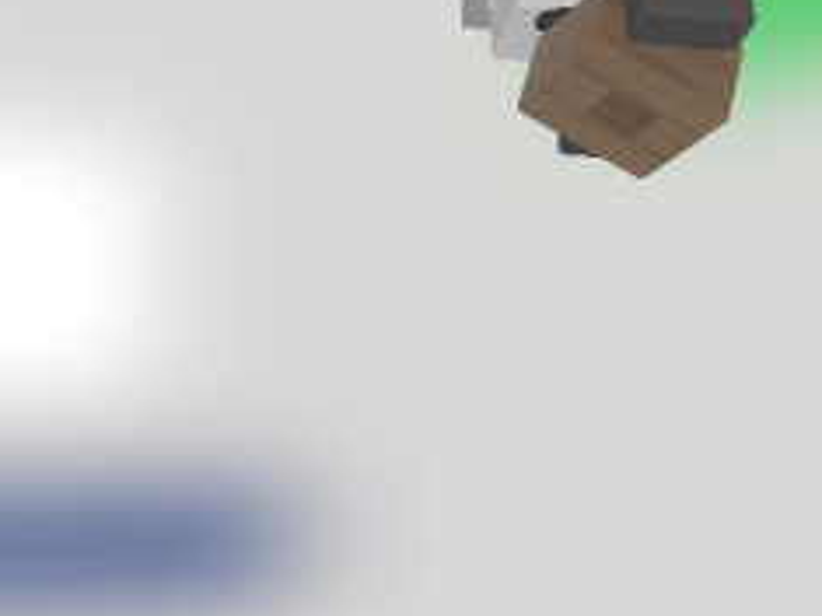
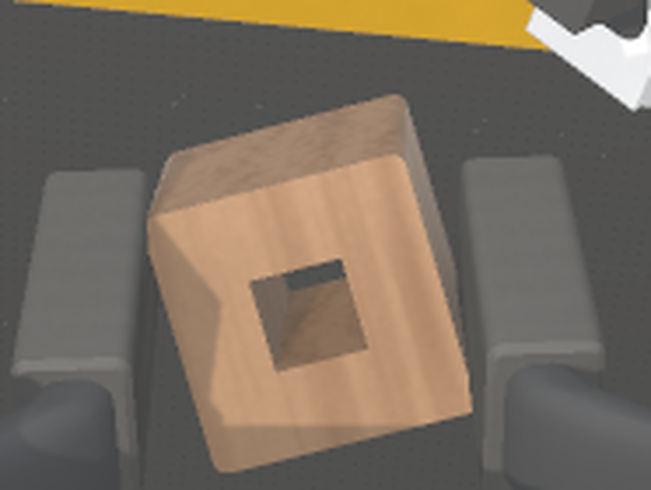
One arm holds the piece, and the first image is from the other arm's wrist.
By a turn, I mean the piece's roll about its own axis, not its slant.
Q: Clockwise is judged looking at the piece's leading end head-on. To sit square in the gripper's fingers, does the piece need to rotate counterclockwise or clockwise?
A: Counterclockwise
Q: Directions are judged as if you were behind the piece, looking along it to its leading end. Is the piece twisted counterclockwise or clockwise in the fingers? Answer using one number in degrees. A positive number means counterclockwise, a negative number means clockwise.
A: +15
